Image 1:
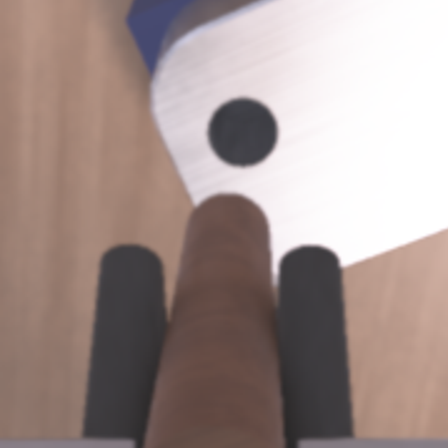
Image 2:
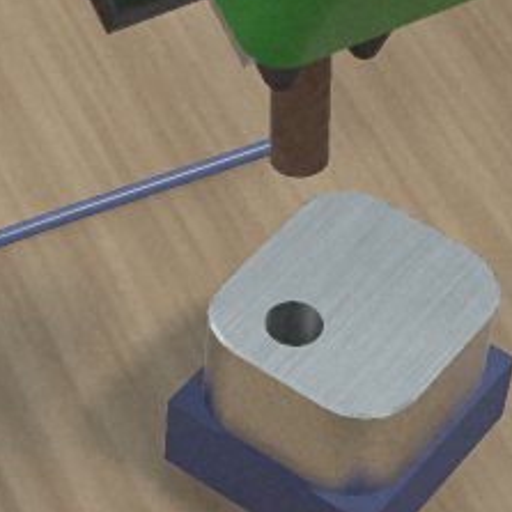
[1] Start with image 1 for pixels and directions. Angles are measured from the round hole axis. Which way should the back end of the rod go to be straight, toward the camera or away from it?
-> Away from the camera, by 6.2°.
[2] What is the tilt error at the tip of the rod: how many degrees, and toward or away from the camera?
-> 6.2° away from the camera
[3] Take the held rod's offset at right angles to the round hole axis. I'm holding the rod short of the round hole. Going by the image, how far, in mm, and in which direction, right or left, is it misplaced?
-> 2 mm, left
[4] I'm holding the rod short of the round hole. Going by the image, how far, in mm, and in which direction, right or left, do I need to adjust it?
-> 2 mm, right
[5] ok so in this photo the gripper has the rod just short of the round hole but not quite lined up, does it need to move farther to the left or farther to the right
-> farther to the right
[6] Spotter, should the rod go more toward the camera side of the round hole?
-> No
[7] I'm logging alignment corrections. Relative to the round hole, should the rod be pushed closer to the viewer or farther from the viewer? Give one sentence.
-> It should be pushed farther from the viewer.
